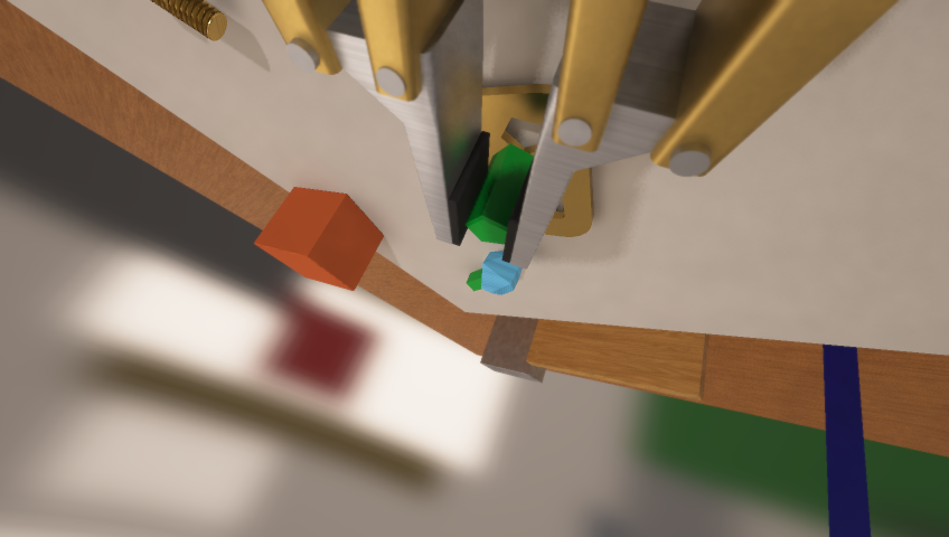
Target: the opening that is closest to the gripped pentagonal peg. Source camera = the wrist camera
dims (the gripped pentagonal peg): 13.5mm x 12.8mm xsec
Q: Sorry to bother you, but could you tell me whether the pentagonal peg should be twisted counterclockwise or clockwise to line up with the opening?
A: Counterclockwise

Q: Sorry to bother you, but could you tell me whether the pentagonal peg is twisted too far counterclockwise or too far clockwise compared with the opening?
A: Clockwise

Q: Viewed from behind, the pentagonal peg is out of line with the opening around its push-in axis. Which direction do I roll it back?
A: Counterclockwise

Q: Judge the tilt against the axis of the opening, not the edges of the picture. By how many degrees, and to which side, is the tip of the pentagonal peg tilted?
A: 2° to the left

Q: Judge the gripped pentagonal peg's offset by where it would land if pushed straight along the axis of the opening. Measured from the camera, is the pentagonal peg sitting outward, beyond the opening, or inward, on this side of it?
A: Inward

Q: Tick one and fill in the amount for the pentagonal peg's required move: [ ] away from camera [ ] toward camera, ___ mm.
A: Away from camera, 4.1 mm
